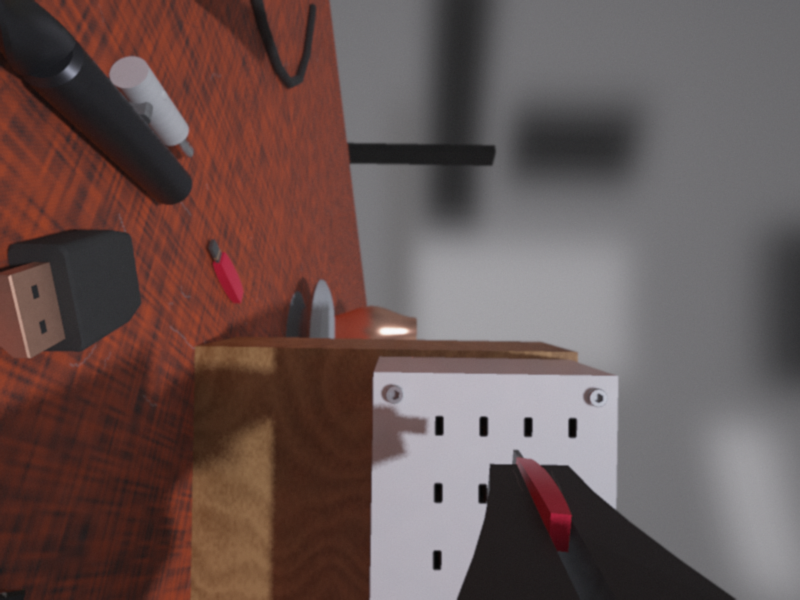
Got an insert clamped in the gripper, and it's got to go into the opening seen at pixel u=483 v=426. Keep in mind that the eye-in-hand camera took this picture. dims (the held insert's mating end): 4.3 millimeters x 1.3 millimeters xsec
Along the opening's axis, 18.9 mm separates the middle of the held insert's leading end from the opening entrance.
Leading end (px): [515, 458]
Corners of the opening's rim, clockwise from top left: [480, 417], [487, 417], [487, 436], [479, 435]
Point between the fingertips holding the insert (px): [525, 489]
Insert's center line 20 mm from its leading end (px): [537, 495]
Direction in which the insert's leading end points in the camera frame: [0.04, 0.00, 1.00]
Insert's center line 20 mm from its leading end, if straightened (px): [542, 495]
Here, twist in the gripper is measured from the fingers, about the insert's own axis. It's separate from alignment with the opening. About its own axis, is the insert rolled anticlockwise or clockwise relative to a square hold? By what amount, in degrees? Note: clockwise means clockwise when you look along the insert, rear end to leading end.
Clockwise, 4°
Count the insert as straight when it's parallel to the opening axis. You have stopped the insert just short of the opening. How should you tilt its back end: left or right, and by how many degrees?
Right, 2°
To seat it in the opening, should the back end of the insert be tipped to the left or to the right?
right
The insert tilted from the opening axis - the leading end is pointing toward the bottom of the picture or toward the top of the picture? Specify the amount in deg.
0°
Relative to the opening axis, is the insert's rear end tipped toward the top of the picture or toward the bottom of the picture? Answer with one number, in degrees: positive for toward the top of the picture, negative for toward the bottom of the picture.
0
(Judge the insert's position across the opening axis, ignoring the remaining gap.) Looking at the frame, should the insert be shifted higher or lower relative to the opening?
Higher
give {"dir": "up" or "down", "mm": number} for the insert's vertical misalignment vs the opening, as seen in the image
{"dir": "down", "mm": 2.2}
